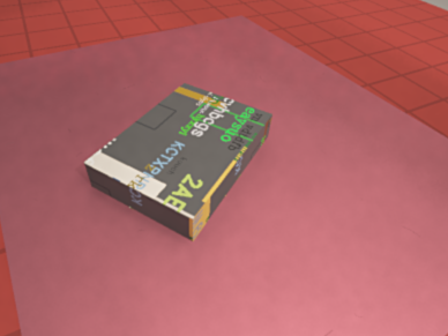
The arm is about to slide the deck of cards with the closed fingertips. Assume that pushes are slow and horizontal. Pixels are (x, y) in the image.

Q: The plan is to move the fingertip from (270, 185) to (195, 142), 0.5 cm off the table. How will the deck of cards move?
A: It slides, and turns counterclockwise by about 15° (seen from above).
